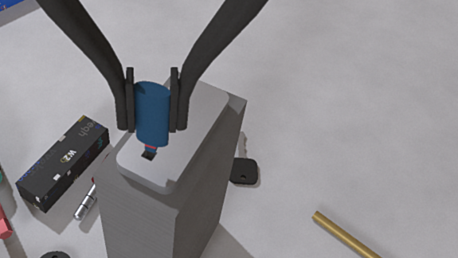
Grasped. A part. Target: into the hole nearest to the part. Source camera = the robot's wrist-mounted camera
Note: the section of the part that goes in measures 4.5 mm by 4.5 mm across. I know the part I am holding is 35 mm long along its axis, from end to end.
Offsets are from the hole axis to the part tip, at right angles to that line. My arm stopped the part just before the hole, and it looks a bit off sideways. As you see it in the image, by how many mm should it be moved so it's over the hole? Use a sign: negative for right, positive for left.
+1.2 mm
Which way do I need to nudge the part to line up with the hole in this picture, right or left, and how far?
Left, 1.2 mm
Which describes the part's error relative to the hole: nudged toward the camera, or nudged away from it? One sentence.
It's nudged toward the camera.
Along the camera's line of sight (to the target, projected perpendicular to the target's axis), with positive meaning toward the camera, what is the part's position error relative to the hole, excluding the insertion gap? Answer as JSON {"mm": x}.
{"mm": 4.4}
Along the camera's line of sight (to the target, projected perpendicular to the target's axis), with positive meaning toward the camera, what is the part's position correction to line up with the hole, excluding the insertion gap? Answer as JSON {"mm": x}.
{"mm": -4.4}
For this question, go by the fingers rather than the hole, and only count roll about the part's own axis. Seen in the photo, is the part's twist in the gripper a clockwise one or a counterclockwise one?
It's a clockwise twist.
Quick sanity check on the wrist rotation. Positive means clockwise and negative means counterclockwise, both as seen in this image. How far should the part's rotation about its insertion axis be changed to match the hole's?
10°
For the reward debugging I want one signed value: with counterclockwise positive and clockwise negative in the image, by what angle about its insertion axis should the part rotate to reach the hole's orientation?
-10°
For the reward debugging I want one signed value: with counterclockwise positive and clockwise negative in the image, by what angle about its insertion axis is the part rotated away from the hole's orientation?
10°
